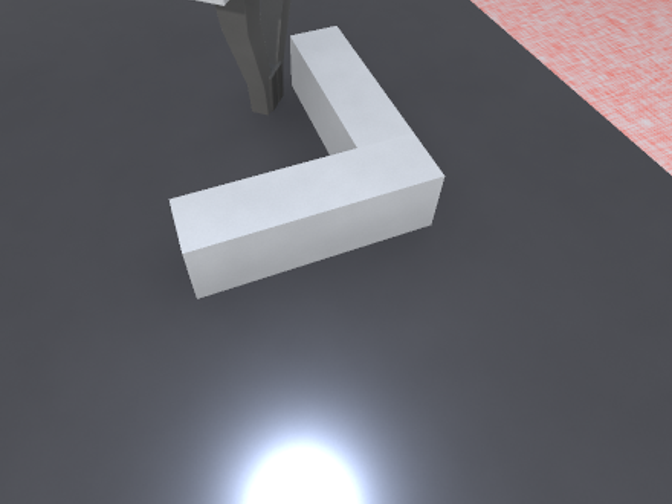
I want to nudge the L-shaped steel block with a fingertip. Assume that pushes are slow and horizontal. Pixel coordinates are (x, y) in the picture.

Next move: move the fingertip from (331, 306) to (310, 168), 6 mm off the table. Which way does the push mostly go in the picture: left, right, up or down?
up

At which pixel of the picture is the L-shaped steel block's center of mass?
(326, 159)

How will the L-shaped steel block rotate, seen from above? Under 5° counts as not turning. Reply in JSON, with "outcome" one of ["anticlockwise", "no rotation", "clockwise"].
{"outcome": "clockwise"}
